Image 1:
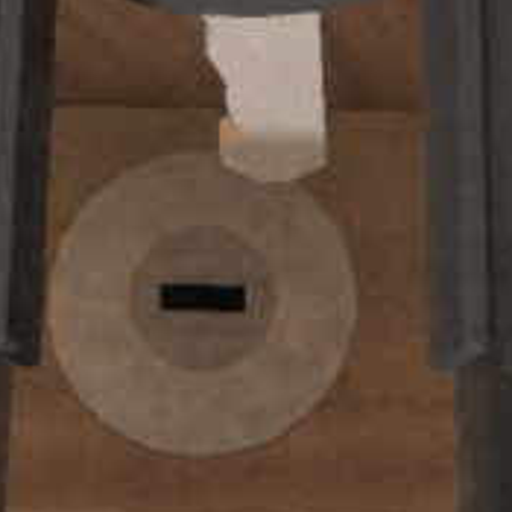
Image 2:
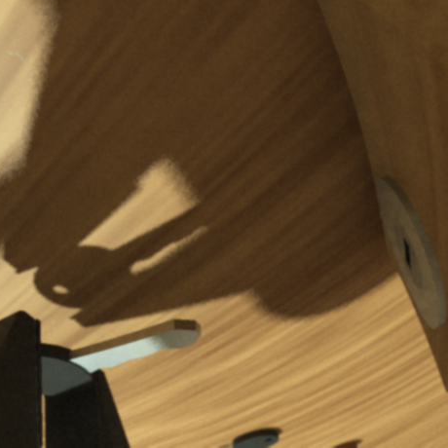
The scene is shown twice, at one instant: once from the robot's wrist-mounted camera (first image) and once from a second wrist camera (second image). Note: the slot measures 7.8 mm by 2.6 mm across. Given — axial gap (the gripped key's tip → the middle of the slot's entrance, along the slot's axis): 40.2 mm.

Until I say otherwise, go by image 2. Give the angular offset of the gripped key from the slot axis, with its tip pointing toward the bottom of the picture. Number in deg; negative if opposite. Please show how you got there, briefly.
Tip at [198, 327]
30 mm back along its center line: [68, 365]
If it were straight, that would be at [62, 370]
The difference has a component of 3.0 px toward the top of the picture
At about 4.68 px/mm, that's 3.0 / 4.68 = 0.6 mm
Its tail end leans asin(0.6 / 30) = 1° that way, so its tip points toward the bottom of the picture
Answer: 1

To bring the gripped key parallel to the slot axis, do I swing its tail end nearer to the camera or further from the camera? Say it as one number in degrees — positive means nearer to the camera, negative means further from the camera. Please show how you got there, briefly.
If it were straight, the gripped key would be seen about 105° from end-on
It's seen about 111° from end-on
Its tail end leans 111 - 105 = 6° further from the camera, so its tip points nearer to the camera
Answer: 6

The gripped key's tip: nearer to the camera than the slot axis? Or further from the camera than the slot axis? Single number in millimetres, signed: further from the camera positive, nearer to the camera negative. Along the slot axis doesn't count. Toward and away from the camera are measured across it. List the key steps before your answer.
Image 2: tip at [198, 327], slot at [407, 253]
Image 1: tip at [273, 166], slot at [202, 298]
Let g be the gap along the axis, d the offset away from image 2's camera, and s the offset downward in image 2
s ≈ -2.6 mm
In image 2 it looks 38.6 mm out along the axis: 0.98 g + 0.19 d = 38.6
In image 1 it looks 5.5 mm across the axis (right is positive): -0.8 d - 0.6 s = 5.5
Solving: g = 40.3 mm, d = -4.9 mm
Answer: -4.9
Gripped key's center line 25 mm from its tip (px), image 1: [253, 3]
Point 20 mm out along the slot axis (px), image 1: [199, 238]
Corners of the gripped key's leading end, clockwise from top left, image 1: [257, 151], [289, 151], [289, 181], [256, 181]
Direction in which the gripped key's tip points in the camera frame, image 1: [0.05, 0.46, 0.89]
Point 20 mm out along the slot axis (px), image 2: [309, 299]
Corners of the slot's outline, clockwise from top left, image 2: [403, 235], [409, 246], [411, 271], [405, 260]
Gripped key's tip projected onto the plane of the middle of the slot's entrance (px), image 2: [406, 237]
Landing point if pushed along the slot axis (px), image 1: [262, 303]
